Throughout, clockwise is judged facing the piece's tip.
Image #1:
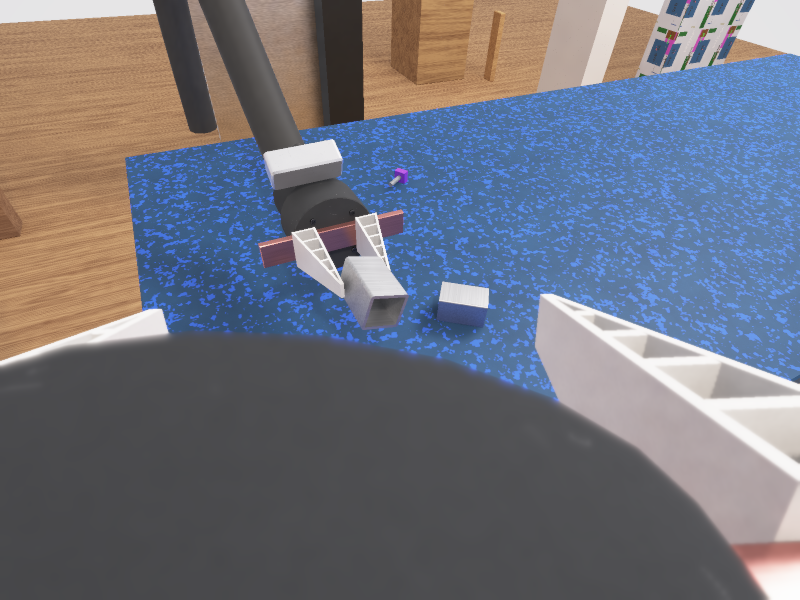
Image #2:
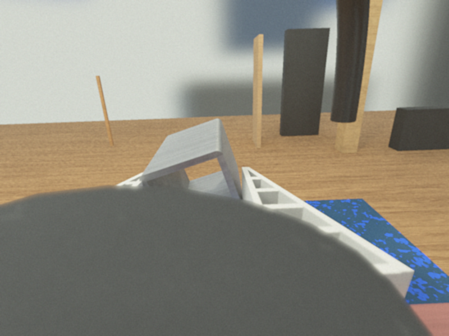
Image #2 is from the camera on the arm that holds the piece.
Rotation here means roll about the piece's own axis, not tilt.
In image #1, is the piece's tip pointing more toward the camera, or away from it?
toward
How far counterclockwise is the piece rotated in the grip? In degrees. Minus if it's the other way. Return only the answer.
-17
